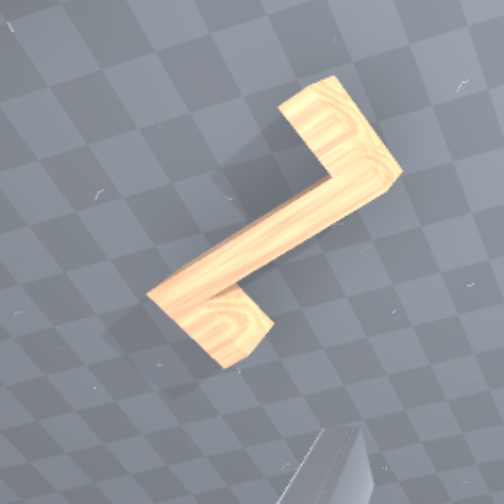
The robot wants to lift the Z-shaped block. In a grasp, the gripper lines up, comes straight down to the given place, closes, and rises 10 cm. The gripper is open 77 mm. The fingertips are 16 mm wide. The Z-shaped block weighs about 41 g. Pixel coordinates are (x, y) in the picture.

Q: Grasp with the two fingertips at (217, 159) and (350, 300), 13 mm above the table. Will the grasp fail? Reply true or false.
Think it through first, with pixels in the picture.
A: Way in: clear.
The fingers overlap it by 14 mm from their tips.
Width at the pads: 15 mm
Once gripped, the pads press on it head-on.
Weight: about 41 g
Center of mass: (275, 231), 3 mm horizontally from the middle of where it's gripped
The pads can hold that.
Answer: false
